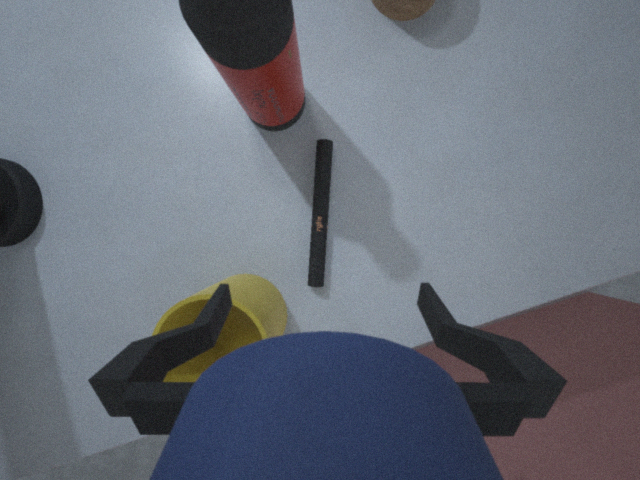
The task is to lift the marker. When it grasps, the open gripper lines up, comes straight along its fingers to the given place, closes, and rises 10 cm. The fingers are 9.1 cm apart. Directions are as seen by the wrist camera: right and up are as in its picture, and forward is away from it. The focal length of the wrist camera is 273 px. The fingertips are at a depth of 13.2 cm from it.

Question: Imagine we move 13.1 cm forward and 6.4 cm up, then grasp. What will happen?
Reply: It's held firmly, and lifts cleanly.

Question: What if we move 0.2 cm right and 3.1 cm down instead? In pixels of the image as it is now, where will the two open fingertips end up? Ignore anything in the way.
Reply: [234, 358] and [422, 358]

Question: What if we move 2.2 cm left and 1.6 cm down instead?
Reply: [185, 328] and [373, 327]
